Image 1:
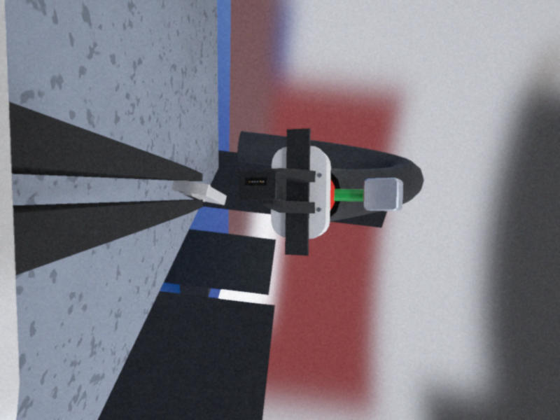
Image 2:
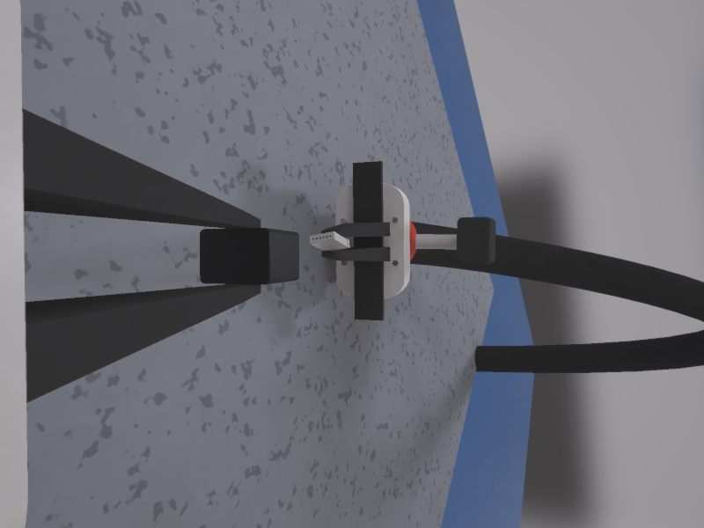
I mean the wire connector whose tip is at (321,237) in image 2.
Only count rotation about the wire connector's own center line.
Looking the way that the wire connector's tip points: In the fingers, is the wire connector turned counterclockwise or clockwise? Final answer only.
Clockwise
